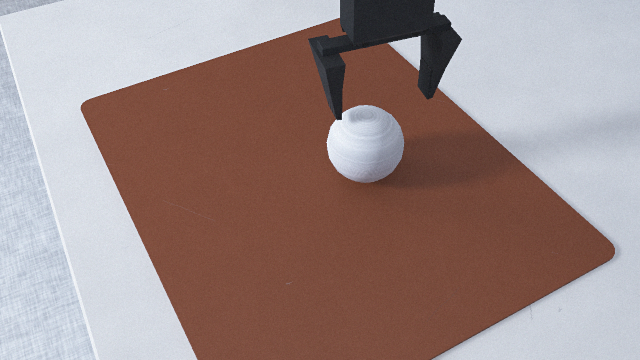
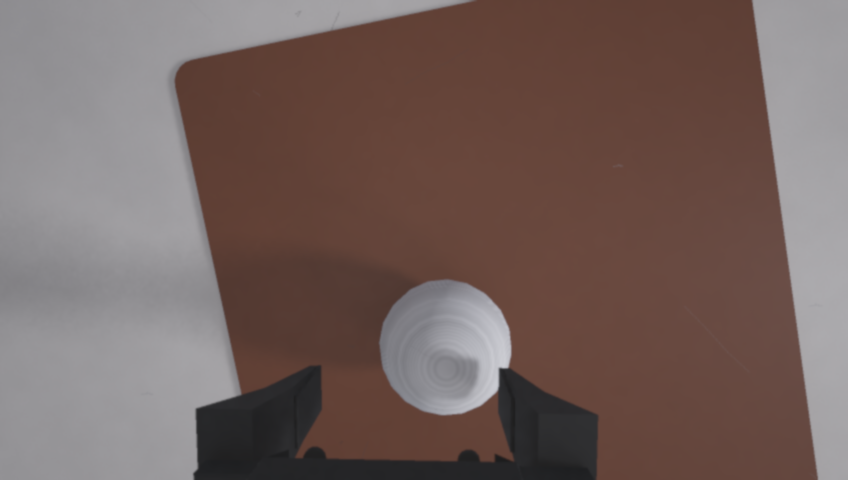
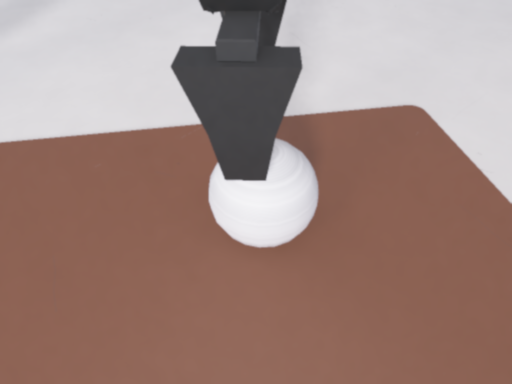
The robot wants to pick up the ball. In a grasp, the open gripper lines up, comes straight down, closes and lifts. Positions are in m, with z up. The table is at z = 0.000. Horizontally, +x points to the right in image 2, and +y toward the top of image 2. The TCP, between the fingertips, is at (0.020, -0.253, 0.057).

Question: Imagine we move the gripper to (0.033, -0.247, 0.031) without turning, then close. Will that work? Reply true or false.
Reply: true

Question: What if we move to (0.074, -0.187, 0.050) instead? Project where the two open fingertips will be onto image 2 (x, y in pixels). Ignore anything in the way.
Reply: (469, 205) and (647, 205)

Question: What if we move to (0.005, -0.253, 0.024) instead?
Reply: (309, 355) and (452, 357)

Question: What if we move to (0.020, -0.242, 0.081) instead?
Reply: (299, 383) and (510, 386)

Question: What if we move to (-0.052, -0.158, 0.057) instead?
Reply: (116, 123) and (293, 121)

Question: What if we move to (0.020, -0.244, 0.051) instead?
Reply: (325, 356) and (496, 358)

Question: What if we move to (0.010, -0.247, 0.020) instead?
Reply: (323, 339) and (463, 340)
